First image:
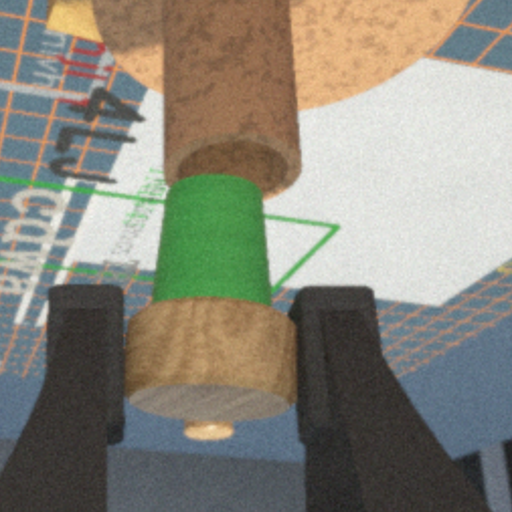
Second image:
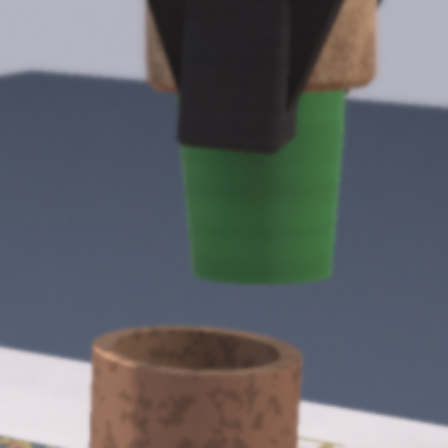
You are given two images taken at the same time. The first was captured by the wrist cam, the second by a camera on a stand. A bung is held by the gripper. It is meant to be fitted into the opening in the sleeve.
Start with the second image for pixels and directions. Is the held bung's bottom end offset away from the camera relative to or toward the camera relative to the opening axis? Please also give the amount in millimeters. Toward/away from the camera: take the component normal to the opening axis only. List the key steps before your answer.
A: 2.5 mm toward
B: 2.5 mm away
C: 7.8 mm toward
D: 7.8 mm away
The second image: tip at (261, 274), opening at (196, 349)
The first image: tip at (214, 197), opening at (231, 172)
Let g be the gap along the axis, d the offset away from the second image's camera, and s the offset to the right in the second image
s ≈ 6.5 mm
In the second image it looks 8.6 mm out along the axis: 0.97 g + 0.24 d = 8.6
In the first image it looks -2.8 mm across the axis (right is positive): -1.0 d - 0.04 s = -2.8
Solving: g = 8.2 mm, d = 2.5 mm
Final answer: B
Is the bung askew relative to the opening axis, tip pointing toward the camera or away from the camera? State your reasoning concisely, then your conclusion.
If it were straight, the bung would be seen about 78° from end-on
It's seen about 81° from end-on
Its rear end leans 81 - 78 = 3° away from the camera, so its tip points toward the camera
Final answer: toward
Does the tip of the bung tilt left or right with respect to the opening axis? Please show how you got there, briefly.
Tip at (261, 274)
10 mm back along its center line: (260, 182)
If it were straight, that would be at (265, 183)
The difference has a component of 5.1 px left
At about 9.52 px/mm, that's 5.1 / 9.52 = 0.5 mm
Its rear end leans asin(0.5 / 10) = 3° that way, so its tip points right
Final answer: right
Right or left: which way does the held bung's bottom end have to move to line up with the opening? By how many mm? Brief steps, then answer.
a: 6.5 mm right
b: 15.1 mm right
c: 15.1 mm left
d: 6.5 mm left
Tip at (261, 274), opening at (196, 349)
Gap along the axis ≈ 8.2 mm
Pushed straight in, it lands at (257, 347)
Its miss has a component of 61.5 px right
Scale that way ≈ 9.41 px/mm
Offset = 61.5 / 9.41 = 6.5 mm
Final answer: d
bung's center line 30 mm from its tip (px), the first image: (208, 387)
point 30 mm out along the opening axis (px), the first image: (238, 344)
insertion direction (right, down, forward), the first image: [0.02, -0.92, 0.38]
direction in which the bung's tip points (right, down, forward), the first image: [0.06, -0.94, 0.32]
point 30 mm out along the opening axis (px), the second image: (208, 76)
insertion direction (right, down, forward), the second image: [-0.01, 0.99, 0.16]
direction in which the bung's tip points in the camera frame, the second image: [0.03, 0.99, 0.10]
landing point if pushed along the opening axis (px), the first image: (212, 151)
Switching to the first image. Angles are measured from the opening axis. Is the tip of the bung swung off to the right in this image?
Yes.
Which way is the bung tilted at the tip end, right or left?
Right
